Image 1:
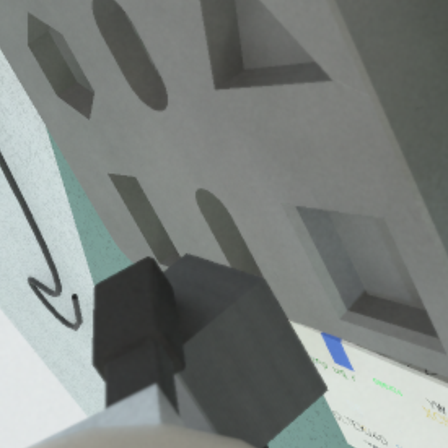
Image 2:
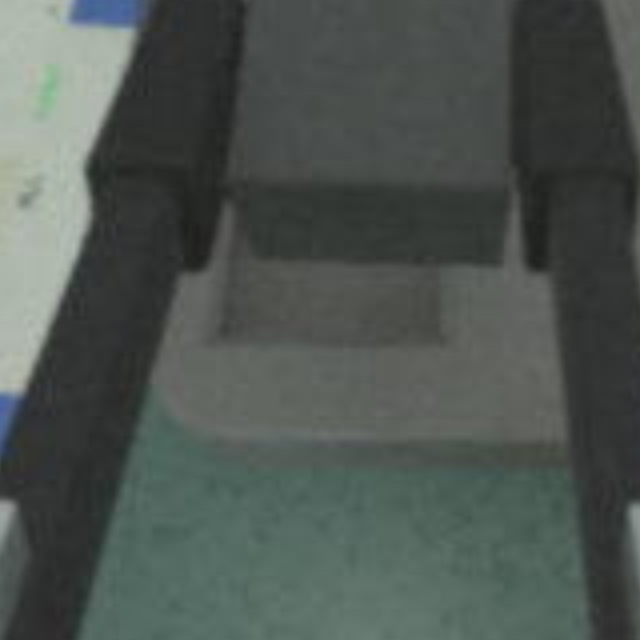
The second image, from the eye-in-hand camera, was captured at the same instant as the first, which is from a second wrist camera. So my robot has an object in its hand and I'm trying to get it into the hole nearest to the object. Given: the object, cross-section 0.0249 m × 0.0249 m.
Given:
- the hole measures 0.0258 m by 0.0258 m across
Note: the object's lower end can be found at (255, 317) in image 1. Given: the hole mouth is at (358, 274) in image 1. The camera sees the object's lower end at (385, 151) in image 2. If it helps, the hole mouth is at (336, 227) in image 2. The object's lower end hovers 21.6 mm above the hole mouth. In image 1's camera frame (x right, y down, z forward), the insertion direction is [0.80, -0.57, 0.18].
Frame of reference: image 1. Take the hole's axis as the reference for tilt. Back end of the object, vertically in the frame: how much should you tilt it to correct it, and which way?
2°, up
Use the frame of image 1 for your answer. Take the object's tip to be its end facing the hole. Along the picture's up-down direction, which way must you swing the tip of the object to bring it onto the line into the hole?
Downward
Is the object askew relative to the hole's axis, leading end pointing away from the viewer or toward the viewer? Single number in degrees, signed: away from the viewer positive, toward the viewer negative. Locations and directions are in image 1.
-1
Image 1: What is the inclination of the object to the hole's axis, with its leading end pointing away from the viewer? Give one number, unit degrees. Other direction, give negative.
-1
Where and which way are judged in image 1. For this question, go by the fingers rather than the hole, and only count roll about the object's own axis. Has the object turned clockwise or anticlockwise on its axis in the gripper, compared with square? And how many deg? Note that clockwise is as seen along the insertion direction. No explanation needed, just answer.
2 deg clockwise
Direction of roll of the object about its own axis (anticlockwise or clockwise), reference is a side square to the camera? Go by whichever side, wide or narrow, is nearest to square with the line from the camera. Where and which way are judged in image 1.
clockwise
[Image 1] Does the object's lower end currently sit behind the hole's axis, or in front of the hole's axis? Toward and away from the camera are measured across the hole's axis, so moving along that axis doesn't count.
in front
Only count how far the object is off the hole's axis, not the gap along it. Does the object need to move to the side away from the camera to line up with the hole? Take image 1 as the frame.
Yes
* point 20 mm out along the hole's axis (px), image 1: (277, 337)
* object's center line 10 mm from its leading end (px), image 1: (213, 352)
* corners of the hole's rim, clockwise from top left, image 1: (288, 210), (380, 224), (436, 345), (341, 314)
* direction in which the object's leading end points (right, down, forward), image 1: [0.77, -0.61, 0.17]
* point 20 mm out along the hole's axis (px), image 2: (330, 161)
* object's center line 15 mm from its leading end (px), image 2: (378, 86)
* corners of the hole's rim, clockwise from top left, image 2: (241, 130), (441, 134), (441, 334), (219, 331)
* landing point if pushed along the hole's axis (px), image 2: (384, 224)
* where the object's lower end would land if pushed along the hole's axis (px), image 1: (344, 248)
